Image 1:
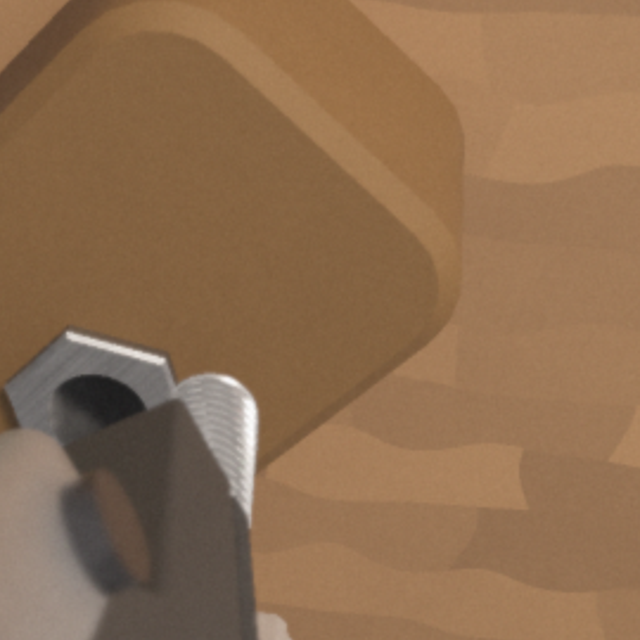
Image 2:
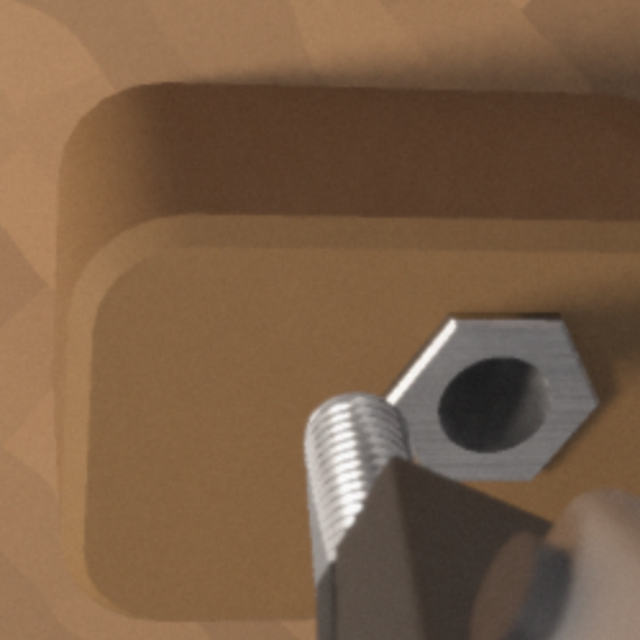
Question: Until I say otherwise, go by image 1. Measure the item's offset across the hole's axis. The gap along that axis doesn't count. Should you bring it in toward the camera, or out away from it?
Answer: Out away from it
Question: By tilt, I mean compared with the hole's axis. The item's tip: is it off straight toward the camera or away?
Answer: Away, by 5°.
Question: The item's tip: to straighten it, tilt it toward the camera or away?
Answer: Toward, by 5°.
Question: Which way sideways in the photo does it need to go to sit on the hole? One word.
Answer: left
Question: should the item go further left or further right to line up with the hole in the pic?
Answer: further left
